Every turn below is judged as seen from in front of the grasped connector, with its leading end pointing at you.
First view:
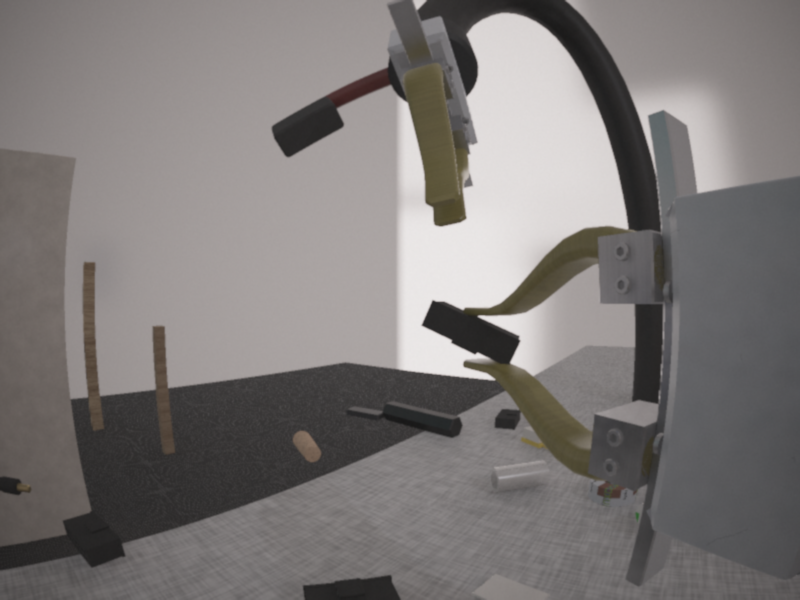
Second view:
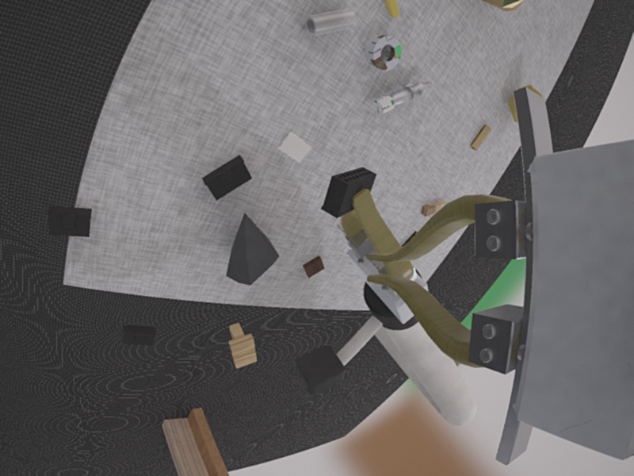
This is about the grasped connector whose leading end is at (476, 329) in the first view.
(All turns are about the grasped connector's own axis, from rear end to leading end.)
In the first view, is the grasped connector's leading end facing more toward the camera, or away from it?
Away

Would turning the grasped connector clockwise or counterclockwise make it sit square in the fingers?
Clockwise
